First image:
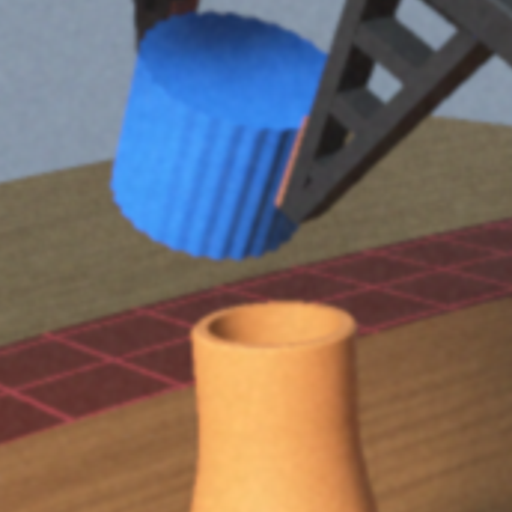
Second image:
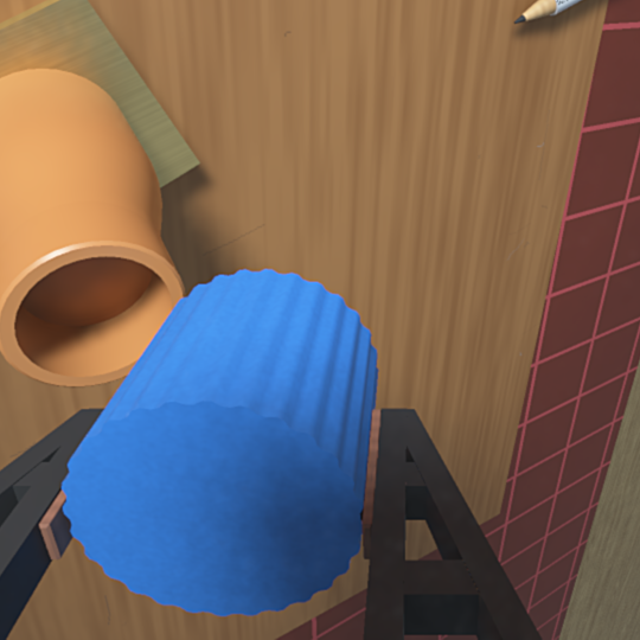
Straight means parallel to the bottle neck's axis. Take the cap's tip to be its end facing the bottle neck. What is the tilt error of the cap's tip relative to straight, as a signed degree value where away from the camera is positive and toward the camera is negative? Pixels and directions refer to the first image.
+29°
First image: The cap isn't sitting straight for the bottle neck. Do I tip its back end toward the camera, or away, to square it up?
Away
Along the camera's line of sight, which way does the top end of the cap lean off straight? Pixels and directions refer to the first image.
Toward the camera
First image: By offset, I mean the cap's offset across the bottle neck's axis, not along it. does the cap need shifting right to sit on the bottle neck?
yes
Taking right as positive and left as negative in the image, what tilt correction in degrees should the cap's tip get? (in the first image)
16°
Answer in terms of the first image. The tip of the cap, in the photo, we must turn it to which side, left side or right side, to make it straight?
right
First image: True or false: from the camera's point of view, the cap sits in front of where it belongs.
False
